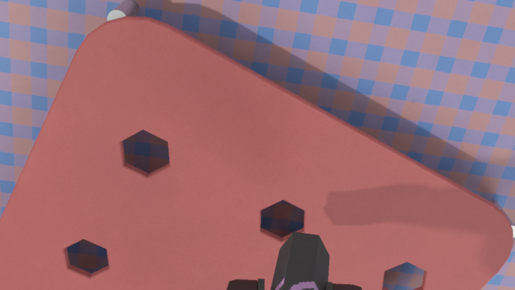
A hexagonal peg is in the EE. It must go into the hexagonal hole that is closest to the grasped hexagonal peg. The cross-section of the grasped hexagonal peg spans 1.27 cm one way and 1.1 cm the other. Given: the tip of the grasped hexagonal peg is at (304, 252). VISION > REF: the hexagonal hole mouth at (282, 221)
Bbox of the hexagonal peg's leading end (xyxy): [281, 232, 328, 271]
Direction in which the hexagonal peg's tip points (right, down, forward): [0.17, -0.31, 0.94]
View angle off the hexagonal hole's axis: 36°
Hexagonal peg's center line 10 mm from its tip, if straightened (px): (307, 280)
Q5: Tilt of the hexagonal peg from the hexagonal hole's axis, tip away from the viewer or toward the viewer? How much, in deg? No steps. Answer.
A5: Away, 7°
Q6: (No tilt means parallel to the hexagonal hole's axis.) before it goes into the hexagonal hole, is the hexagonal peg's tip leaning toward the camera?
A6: no
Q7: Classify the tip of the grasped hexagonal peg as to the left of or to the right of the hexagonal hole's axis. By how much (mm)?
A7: Right, 5.2 mm
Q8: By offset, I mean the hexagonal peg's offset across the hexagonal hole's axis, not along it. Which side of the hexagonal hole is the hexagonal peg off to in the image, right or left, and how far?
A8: Right, 5.2 mm
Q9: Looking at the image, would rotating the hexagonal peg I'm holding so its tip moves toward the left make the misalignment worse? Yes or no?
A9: No
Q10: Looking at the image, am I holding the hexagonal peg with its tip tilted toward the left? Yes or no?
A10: No
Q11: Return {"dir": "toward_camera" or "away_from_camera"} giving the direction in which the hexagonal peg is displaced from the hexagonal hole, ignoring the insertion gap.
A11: {"dir": "toward_camera"}
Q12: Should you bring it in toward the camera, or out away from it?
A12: Out away from it
